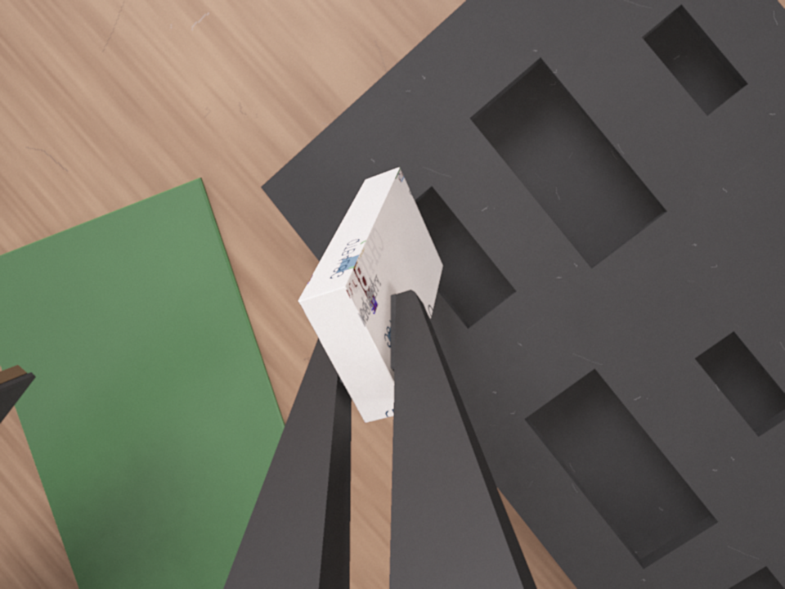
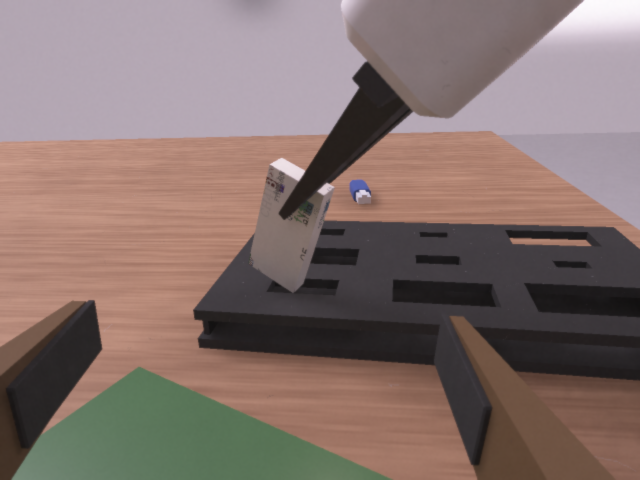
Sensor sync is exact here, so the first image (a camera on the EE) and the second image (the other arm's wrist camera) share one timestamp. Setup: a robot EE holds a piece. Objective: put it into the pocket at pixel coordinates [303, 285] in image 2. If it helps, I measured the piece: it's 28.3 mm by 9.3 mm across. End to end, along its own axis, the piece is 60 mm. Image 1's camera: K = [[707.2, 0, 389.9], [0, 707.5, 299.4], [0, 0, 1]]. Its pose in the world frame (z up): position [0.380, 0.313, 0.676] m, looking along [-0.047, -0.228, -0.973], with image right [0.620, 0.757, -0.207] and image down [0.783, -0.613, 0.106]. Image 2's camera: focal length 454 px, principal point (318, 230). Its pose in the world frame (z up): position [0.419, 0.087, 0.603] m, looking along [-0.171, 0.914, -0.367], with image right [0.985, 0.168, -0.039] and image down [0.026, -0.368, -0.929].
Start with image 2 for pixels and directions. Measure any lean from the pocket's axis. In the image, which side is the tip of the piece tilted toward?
Left
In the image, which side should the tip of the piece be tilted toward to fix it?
Right
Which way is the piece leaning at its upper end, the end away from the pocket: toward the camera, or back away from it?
Toward the camera
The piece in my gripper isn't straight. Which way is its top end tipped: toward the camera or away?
Toward the camera.
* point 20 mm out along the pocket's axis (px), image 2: (301, 250)
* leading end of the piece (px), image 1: (405, 223)
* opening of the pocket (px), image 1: (450, 257)
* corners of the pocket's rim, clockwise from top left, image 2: (274, 277), (339, 280), (335, 295), (266, 291)
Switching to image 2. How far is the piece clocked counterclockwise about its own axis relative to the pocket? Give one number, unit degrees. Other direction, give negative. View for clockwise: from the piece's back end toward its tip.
-20
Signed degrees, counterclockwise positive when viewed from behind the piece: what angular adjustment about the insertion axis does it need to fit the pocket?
+20
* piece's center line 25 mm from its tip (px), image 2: (285, 237)
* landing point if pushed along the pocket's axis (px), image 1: (410, 223)
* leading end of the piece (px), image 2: (275, 273)
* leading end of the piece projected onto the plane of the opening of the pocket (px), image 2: (276, 286)
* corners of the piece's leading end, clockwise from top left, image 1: (365, 179), (399, 167), (442, 265), (410, 275)
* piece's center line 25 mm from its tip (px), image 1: (388, 269)
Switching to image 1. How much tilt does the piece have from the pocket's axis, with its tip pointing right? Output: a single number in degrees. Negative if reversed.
-1
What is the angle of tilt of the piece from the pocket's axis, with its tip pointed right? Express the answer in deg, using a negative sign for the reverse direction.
-1
